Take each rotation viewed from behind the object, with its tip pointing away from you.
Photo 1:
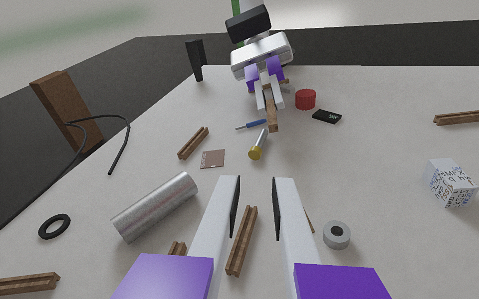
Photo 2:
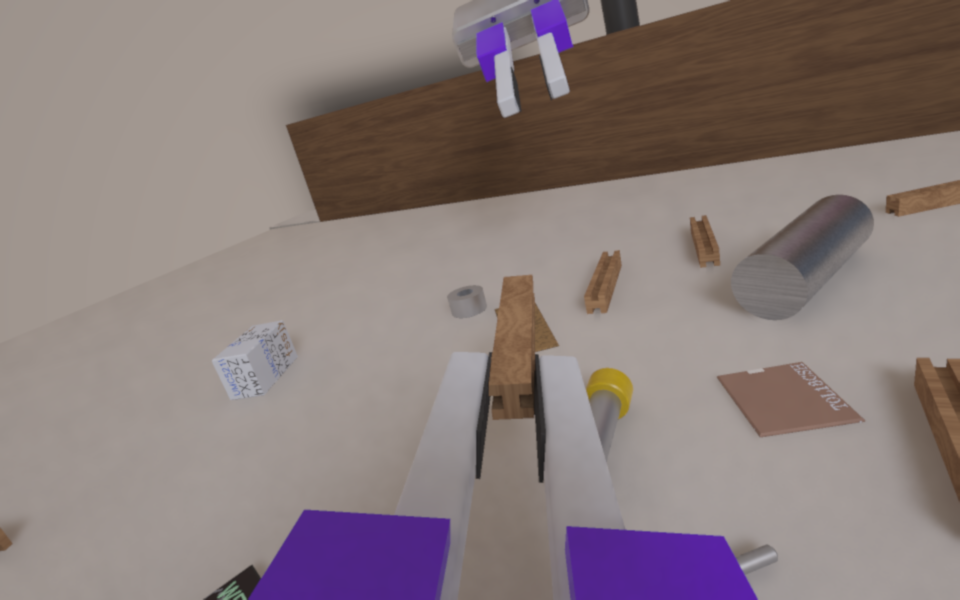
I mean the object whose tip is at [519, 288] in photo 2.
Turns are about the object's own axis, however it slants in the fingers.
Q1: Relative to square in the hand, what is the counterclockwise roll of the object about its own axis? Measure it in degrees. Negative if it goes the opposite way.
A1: 7.5
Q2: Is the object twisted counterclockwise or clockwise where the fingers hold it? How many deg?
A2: counterclockwise, 7.5 degrees
